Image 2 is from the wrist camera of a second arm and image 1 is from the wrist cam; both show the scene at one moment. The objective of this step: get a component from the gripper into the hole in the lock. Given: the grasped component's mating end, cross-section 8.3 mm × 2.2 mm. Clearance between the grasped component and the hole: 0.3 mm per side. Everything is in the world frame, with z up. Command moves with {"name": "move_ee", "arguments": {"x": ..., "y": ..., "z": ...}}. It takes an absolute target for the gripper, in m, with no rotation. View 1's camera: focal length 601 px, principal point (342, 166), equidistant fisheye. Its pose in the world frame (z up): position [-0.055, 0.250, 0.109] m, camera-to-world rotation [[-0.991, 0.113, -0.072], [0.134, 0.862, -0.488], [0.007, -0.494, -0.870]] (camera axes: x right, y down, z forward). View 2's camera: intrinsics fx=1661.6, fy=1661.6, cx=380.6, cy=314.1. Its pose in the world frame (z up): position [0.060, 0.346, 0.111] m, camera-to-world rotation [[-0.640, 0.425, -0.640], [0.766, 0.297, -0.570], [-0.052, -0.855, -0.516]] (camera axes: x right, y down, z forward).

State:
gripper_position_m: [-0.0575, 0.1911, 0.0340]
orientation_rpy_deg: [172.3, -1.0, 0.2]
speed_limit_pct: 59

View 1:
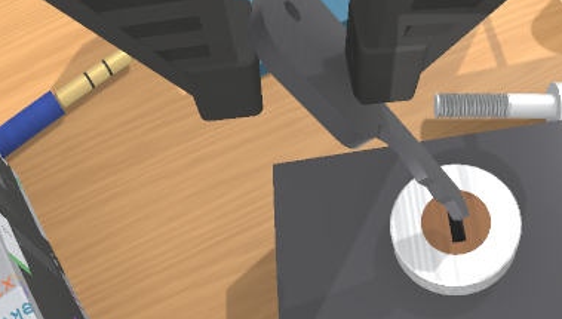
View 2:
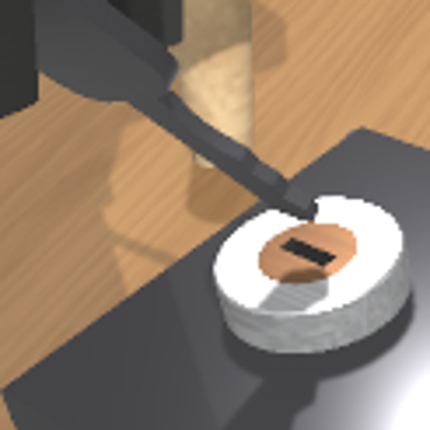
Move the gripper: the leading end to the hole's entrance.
{"name": "move_ee", "arguments": {"x": -0.0572, "y": 0.1900, "z": 0.0280}}
